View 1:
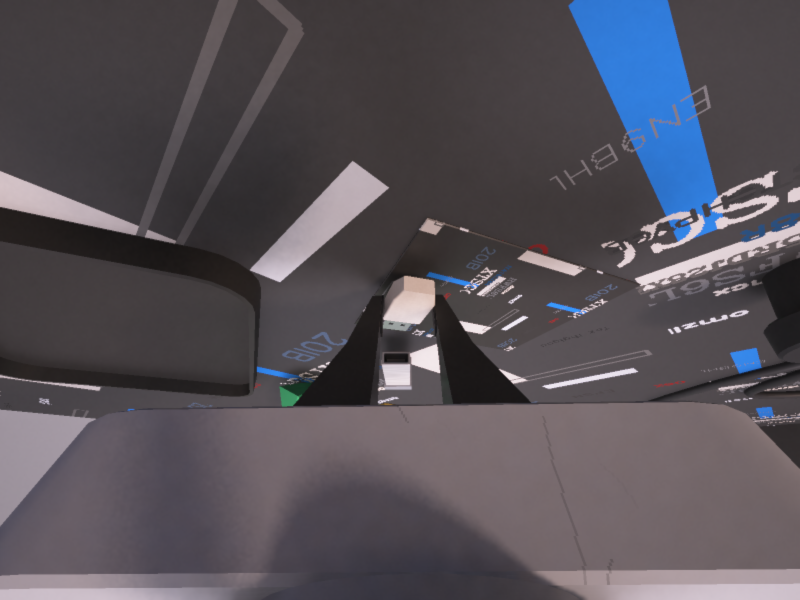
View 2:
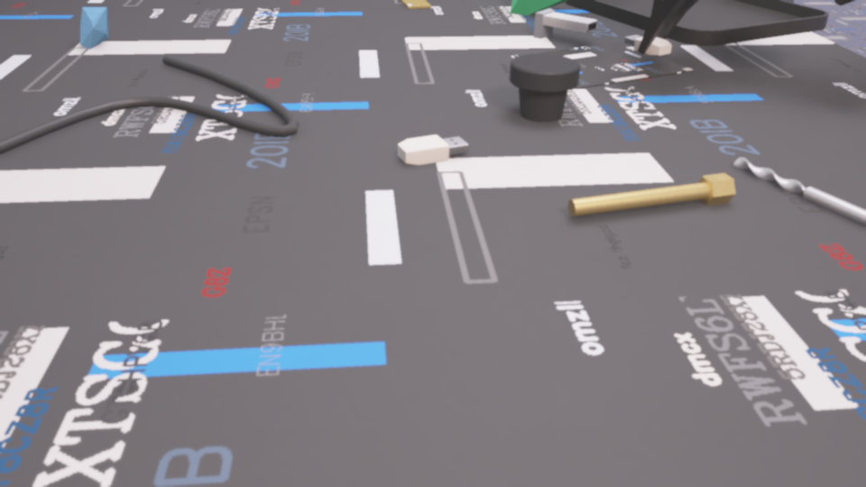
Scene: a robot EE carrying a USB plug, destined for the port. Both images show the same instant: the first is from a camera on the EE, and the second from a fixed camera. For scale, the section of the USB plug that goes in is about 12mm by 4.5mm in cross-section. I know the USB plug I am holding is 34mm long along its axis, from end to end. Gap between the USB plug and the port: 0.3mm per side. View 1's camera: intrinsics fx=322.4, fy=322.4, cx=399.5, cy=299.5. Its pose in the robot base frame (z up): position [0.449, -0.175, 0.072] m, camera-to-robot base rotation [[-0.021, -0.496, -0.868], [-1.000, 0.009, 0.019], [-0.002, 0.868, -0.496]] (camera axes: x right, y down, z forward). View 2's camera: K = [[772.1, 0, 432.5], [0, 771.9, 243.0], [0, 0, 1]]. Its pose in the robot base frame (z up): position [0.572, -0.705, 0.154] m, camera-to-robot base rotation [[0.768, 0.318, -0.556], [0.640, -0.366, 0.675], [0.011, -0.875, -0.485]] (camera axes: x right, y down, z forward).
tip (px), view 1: (393, 325)
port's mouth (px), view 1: (396, 358)
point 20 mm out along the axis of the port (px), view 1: (394, 343)
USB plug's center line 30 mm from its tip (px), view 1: (415, 291)
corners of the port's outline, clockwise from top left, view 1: (384, 353), (407, 353), (407, 362), (384, 362)
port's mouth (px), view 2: (592, 26)
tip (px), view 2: (630, 38)
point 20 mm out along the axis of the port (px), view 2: (615, 30)
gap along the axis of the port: 32.4 mm
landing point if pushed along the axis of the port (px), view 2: (591, 31)
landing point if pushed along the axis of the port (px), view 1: (395, 351)

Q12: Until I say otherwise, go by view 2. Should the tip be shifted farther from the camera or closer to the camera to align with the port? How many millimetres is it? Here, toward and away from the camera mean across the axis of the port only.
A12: closer, 1.2 mm

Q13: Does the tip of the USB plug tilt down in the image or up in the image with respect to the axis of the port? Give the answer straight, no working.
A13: up

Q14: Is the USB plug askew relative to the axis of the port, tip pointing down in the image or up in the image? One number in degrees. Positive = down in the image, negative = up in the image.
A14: -4.9

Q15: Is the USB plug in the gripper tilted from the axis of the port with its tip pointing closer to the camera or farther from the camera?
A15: farther

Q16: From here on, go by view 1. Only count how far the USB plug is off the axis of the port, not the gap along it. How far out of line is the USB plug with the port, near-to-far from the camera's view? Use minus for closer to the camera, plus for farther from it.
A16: +3.9 mm

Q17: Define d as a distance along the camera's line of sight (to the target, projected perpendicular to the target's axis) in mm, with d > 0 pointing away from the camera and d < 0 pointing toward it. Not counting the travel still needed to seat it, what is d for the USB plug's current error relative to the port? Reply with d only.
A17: 3.9
